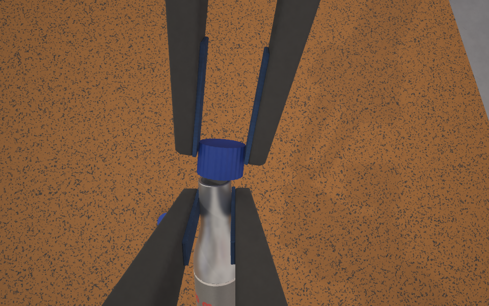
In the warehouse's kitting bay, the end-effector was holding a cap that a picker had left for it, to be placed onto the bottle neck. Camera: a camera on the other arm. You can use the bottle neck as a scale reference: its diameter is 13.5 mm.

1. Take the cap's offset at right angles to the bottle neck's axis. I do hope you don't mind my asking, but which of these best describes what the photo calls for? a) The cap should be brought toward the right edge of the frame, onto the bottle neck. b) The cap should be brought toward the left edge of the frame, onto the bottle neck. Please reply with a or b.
b
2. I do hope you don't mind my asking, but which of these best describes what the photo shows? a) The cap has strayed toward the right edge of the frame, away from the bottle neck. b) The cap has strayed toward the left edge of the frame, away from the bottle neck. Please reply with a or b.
a
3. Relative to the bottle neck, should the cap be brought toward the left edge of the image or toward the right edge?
It should be brought toward the left edge.
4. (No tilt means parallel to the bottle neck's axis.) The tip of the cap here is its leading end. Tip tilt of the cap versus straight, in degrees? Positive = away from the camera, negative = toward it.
-7.7°
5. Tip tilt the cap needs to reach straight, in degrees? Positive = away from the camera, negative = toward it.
+7.7°
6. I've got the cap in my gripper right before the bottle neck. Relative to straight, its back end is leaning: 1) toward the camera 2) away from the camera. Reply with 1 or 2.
2
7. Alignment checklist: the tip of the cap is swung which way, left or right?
left
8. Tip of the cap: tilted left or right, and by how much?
Left by 6.3°
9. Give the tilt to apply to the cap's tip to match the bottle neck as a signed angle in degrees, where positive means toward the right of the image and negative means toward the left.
+6.3°
